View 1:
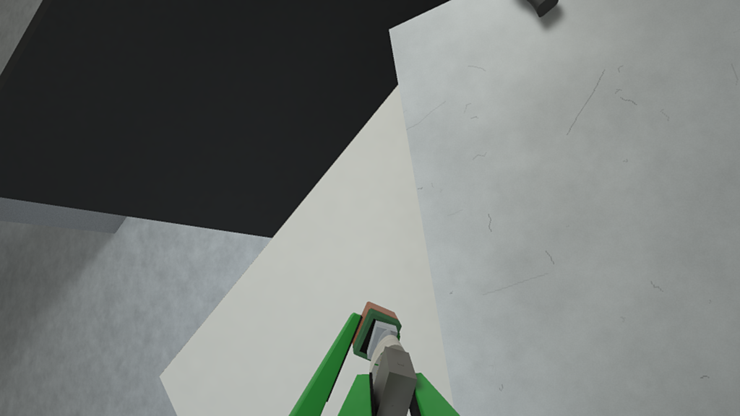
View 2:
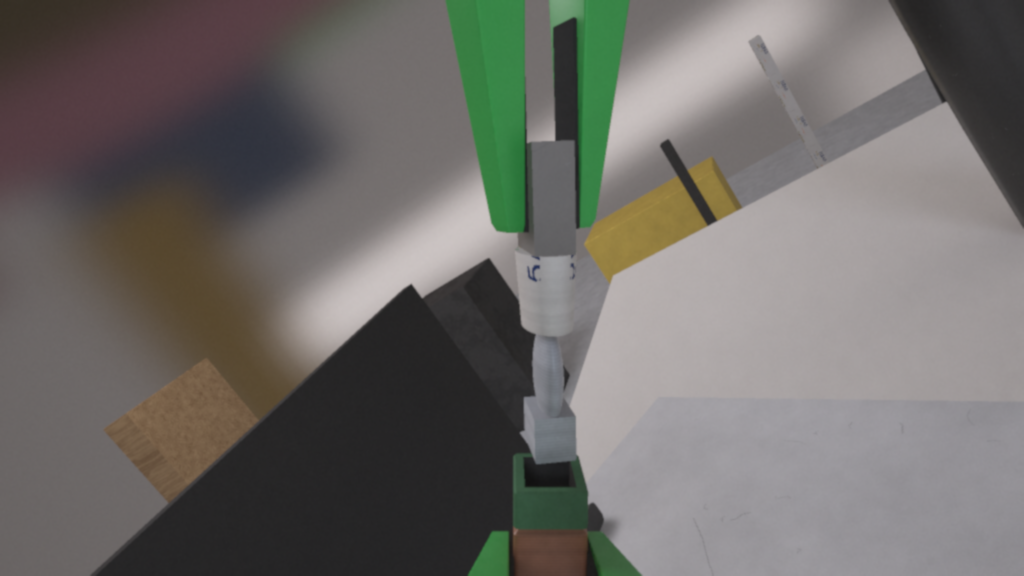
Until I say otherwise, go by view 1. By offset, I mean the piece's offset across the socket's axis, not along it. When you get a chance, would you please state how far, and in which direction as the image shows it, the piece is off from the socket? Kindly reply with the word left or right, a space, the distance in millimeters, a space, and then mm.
right 1.7 mm
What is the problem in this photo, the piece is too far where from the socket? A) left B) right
B
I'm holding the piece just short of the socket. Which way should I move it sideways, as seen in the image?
Left.
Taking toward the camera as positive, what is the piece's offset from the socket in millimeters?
1.4 mm
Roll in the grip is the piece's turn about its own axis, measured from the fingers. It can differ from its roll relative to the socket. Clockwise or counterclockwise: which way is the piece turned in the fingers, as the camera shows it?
clockwise
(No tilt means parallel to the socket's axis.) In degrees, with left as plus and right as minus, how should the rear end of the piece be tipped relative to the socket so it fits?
-3°
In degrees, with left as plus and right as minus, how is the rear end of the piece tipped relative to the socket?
+3°
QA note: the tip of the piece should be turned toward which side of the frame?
Left
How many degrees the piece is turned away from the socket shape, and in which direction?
8° counterclockwise
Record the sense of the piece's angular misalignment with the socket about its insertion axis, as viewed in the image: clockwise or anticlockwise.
anticlockwise
